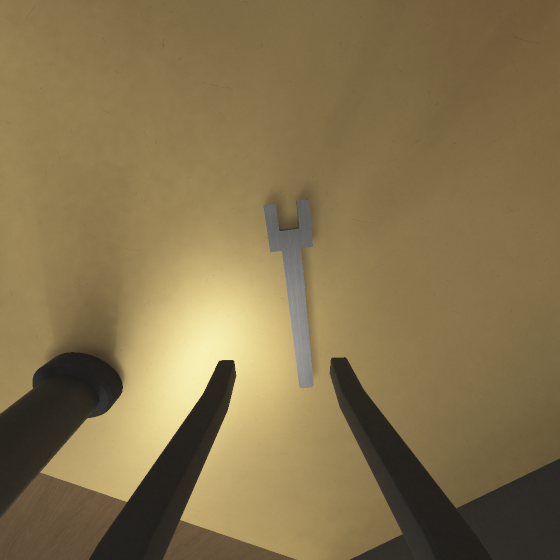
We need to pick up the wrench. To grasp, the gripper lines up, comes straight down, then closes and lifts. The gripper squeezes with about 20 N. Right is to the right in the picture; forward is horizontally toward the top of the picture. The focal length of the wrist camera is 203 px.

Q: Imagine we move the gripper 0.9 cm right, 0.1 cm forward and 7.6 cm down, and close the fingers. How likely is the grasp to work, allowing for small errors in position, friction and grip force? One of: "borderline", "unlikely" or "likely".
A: unlikely
